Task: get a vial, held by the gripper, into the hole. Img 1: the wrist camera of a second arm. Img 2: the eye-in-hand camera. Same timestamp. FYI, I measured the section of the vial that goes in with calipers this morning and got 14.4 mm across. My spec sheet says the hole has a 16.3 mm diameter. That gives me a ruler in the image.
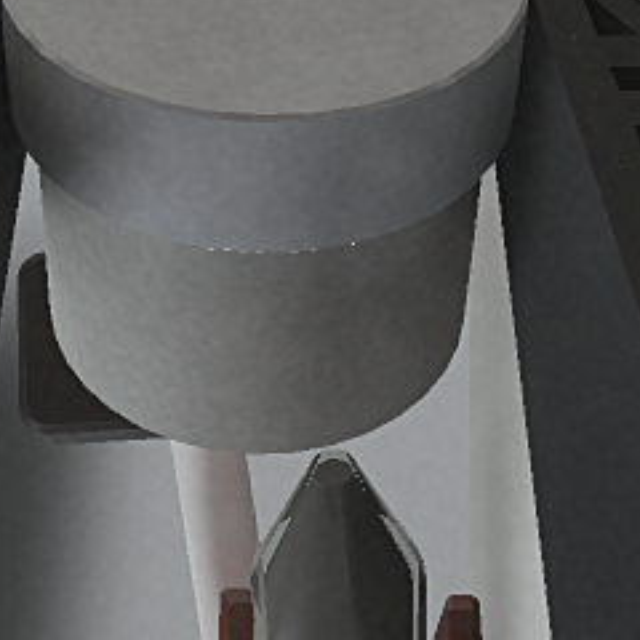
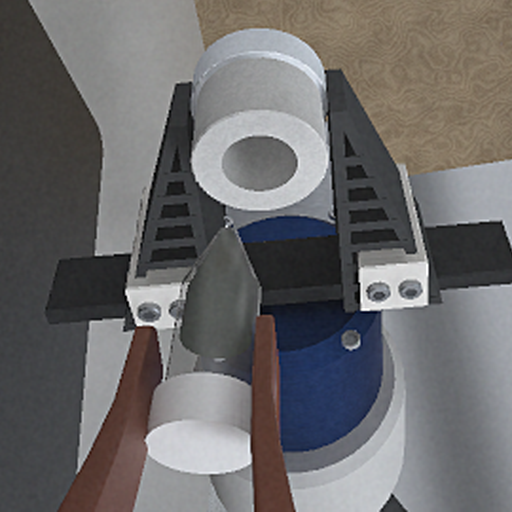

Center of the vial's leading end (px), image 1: (333, 466)
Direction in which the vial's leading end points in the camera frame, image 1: [-0.07, -0.85, -0.53]
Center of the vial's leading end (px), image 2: (228, 232)
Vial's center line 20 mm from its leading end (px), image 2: (216, 324)
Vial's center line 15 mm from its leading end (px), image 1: (338, 592)
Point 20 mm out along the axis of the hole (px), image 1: (253, 478)
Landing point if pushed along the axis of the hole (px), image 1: (344, 297)
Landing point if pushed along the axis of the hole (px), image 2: (230, 167)
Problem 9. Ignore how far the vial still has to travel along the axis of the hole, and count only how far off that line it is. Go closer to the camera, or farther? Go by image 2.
Closer.
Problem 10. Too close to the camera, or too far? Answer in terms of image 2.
Too far.
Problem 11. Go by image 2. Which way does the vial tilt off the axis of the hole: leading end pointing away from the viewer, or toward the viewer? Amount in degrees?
3 deg toward
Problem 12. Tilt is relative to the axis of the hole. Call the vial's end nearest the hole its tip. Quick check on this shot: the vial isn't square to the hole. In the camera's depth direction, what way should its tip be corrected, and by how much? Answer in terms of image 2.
Away from the camera, 3°
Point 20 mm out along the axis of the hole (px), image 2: (260, 236)
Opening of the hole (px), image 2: (259, 164)
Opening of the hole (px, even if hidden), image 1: (257, 293)
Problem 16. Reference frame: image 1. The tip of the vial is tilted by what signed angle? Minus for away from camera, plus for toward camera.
-2°
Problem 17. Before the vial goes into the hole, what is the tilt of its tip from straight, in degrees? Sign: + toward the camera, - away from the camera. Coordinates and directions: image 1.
-2°
